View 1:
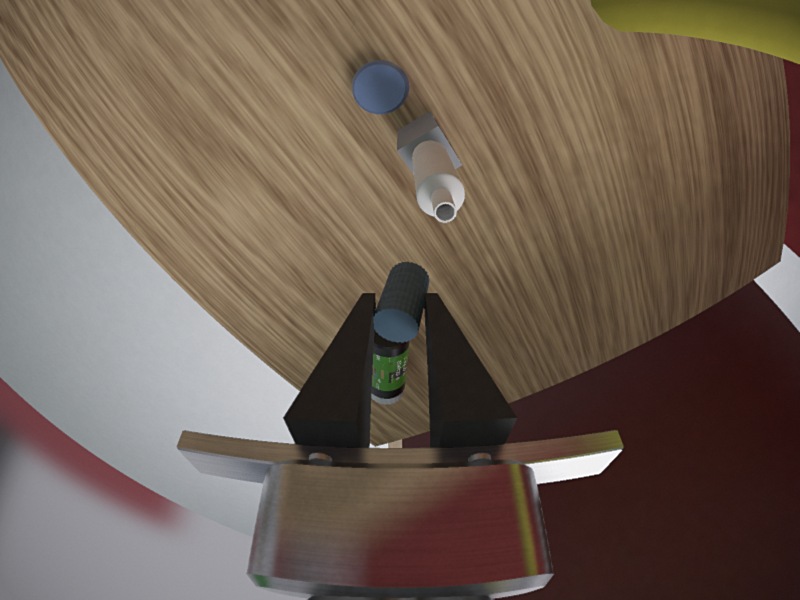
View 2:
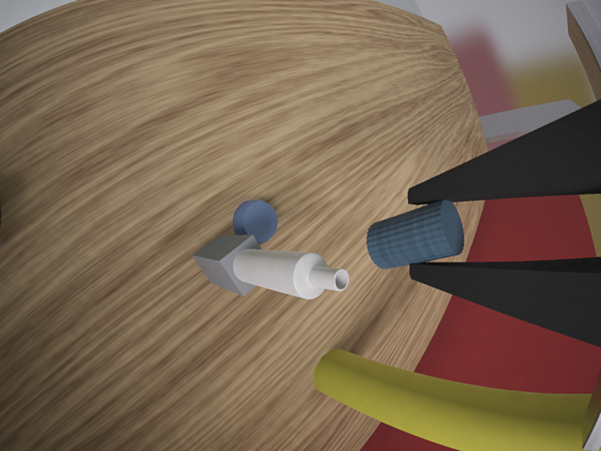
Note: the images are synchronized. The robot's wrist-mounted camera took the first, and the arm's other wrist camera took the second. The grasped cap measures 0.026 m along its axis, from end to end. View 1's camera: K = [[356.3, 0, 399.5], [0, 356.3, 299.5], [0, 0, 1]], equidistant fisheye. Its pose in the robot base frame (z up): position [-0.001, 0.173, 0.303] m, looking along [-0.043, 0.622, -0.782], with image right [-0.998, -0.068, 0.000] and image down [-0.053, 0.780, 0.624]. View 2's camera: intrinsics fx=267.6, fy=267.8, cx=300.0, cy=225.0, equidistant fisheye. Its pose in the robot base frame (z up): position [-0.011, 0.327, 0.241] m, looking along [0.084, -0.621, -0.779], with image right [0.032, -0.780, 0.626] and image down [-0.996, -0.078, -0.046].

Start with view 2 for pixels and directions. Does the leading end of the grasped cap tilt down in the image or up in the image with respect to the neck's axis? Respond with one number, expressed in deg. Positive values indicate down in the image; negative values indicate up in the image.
11
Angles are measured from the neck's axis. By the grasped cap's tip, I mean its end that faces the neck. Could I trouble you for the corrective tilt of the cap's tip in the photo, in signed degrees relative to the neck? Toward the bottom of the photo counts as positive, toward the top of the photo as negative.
-11°
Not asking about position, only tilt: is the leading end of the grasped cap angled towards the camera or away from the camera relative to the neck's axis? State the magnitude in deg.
Away, 5 deg
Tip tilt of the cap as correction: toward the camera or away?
As correction, the tip should be tilted 5° toward the camera.
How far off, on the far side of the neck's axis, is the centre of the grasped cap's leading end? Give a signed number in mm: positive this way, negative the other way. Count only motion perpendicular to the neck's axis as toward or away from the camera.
-16.2
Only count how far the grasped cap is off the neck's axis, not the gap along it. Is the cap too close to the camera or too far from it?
Too close
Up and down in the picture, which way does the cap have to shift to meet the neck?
Down
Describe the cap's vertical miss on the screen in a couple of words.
Too far up
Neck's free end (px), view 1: [445, 212]
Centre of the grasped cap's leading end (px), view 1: [409, 278]
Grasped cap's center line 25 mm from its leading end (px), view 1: [395, 323]
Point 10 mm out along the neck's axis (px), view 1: [447, 222]
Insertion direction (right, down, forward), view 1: [0.00, -0.62, 0.78]
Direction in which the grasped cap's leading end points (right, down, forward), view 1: [0.20, -0.65, 0.73]
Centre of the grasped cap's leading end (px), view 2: [381, 245]
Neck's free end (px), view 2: [341, 280]
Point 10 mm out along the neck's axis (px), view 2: [358, 282]
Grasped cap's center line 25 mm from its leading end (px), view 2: [449, 227]
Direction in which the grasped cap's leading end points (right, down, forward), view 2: [-0.57, 0.24, 0.79]
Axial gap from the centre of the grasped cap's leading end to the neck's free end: 31.3 mm
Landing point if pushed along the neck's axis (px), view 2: [318, 245]
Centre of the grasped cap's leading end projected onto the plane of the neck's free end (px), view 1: [407, 239]
